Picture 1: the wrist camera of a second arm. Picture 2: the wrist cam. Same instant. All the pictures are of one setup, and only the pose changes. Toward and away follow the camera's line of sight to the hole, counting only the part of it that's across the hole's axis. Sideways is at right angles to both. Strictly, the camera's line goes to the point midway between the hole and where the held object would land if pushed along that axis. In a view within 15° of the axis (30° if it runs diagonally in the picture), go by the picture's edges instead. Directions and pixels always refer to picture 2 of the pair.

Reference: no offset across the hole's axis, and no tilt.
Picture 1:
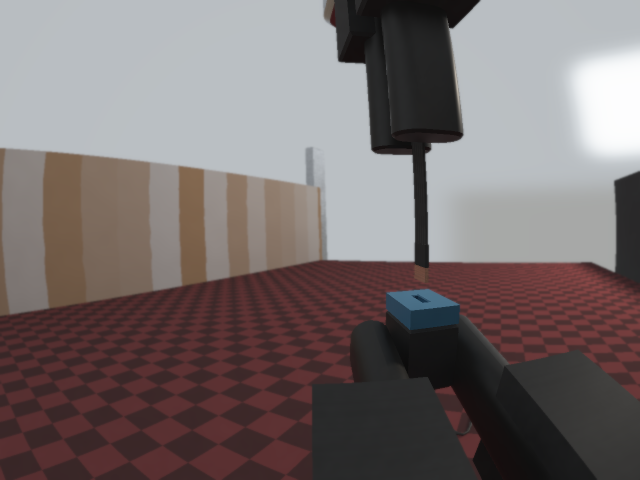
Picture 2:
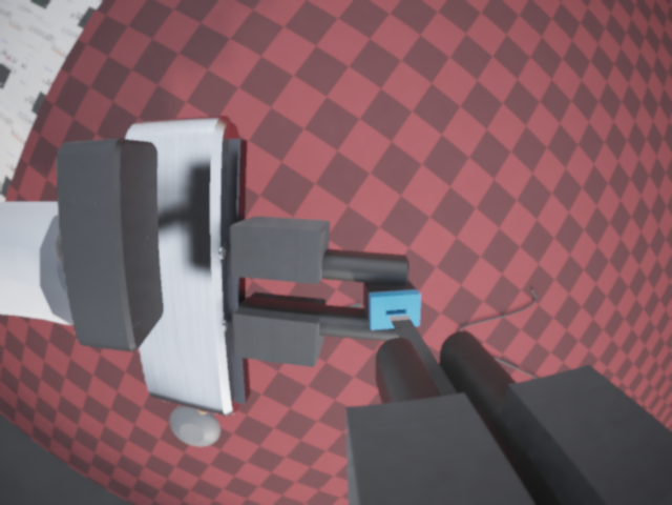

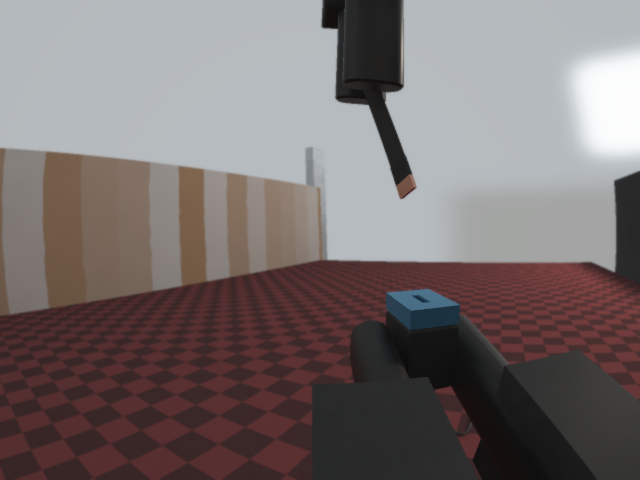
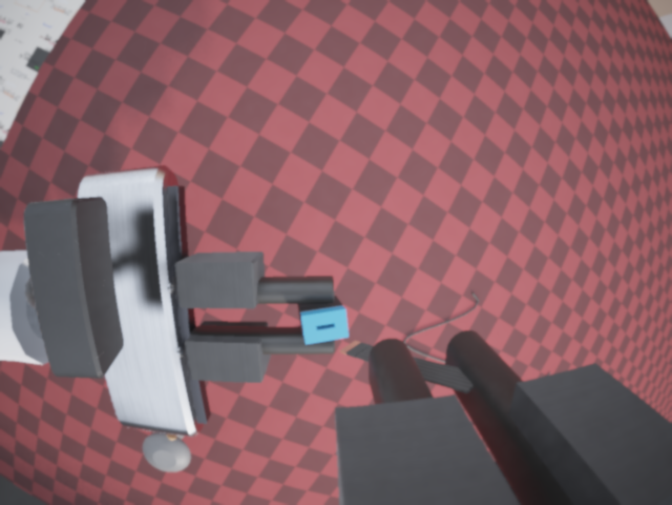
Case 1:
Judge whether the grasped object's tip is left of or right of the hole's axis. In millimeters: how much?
4 mm right
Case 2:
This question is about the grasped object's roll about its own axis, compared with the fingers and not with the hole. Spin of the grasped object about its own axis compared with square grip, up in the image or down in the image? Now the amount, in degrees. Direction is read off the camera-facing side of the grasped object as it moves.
21.9 degrees down
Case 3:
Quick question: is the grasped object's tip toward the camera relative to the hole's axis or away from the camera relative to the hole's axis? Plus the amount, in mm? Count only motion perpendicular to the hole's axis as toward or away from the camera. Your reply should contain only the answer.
1 mm toward
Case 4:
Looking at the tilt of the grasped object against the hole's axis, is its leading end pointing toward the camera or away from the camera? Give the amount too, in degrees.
1.6 degrees away
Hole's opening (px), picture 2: (325, 326)
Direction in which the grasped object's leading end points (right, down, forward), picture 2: [-0.49, 0.06, 0.87]

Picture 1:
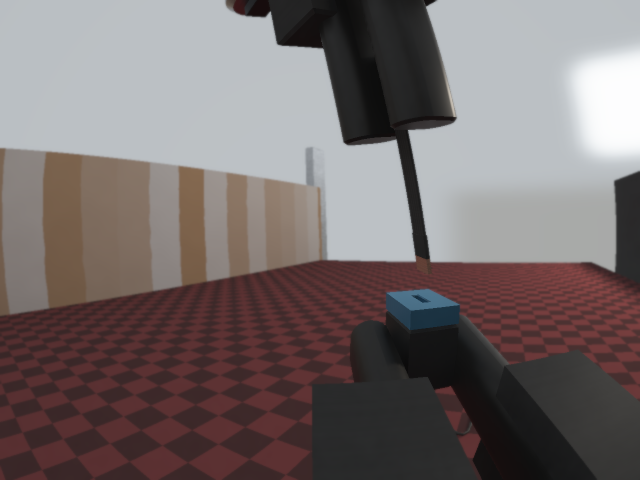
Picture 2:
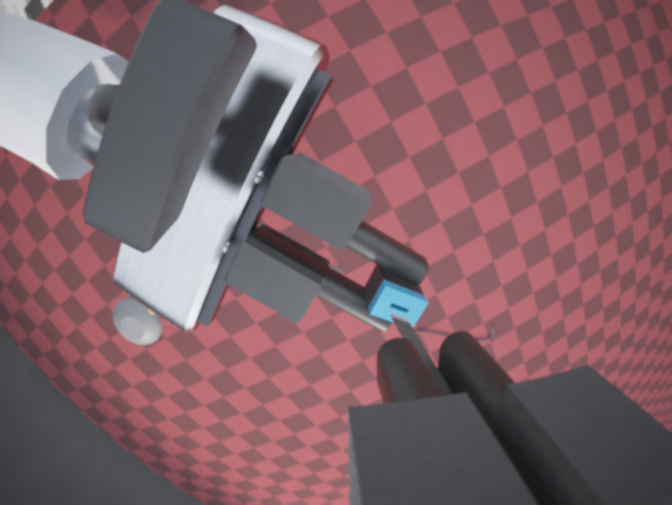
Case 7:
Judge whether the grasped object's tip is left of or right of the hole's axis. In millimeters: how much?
1 mm left
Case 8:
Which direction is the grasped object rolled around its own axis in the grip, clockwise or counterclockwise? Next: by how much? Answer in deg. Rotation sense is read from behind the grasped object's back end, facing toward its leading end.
25.3 degrees clockwise
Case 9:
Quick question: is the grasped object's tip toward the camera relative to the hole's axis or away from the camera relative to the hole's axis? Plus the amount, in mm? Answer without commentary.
2 mm toward
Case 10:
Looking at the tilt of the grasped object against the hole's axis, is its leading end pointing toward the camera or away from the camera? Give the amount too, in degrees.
8.5 degrees away
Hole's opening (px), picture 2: (399, 308)
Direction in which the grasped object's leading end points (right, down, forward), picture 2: [-0.05, -0.22, 0.98]

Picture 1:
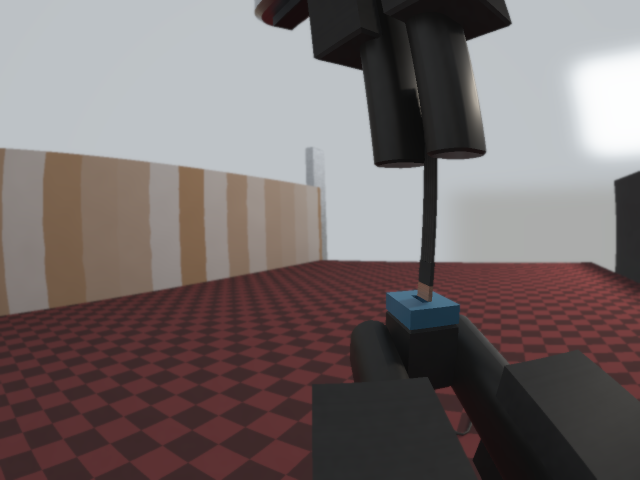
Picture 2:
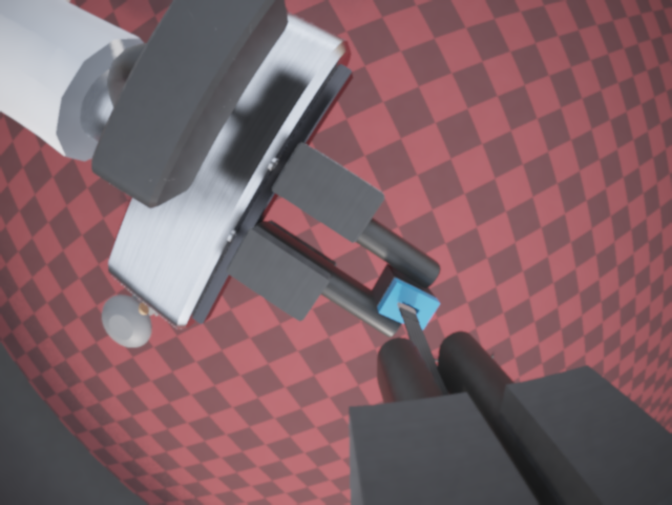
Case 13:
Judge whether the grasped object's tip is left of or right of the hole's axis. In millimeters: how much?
1 mm left
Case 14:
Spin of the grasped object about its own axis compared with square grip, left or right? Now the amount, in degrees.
28.7 degrees right
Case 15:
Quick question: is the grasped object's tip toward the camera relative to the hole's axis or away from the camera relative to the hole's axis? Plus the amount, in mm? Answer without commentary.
2 mm toward
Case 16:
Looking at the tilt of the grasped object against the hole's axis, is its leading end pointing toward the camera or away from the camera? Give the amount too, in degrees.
2.2 degrees toward
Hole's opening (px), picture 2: (410, 308)
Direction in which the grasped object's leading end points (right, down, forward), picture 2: [0.00, -0.33, 0.94]

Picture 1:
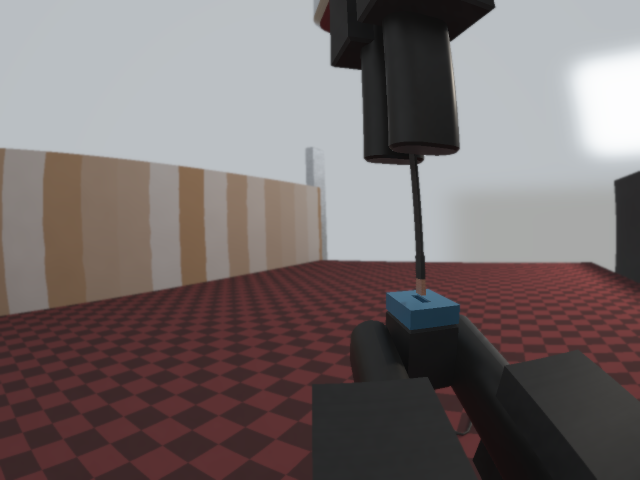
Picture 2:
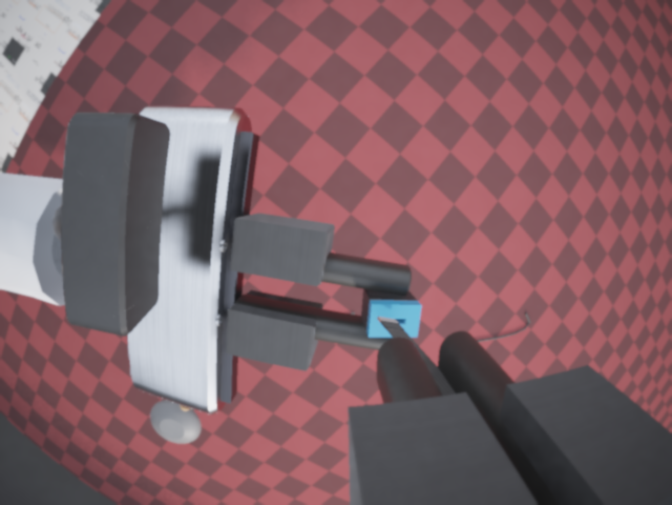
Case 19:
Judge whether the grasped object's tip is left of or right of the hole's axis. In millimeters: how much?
3 mm left
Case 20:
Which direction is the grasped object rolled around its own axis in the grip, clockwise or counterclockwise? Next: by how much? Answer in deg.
17.4 degrees clockwise
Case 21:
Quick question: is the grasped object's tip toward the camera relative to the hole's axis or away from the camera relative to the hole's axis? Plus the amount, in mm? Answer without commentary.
4 mm toward
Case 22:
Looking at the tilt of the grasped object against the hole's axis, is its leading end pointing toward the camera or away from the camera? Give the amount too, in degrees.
4.6 degrees toward
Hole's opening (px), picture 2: (395, 321)
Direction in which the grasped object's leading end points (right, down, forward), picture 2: [-0.18, -0.20, 0.96]

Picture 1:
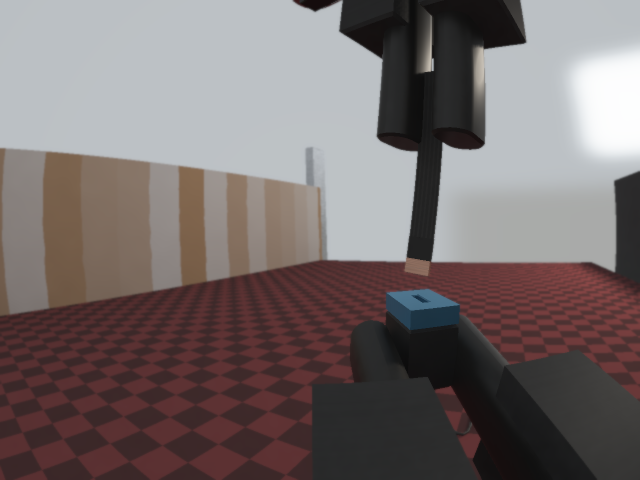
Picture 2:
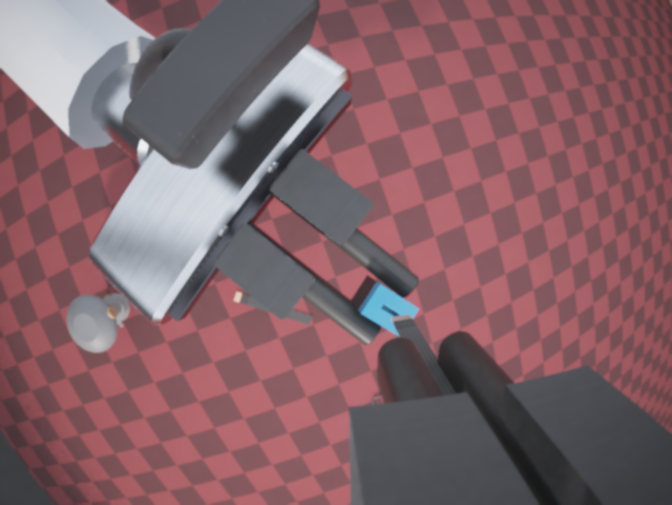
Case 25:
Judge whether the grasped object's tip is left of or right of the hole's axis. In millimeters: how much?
2 mm right
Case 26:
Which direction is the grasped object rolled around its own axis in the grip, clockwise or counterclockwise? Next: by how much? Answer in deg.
4.9 degrees counterclockwise
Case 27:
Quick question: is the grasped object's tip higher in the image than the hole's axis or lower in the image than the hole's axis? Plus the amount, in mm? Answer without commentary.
1 mm lower
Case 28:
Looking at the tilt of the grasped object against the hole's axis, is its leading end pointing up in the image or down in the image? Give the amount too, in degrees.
7.0 degrees up
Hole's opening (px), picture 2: (390, 311)
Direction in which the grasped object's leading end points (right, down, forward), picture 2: [-0.05, -0.22, 0.98]
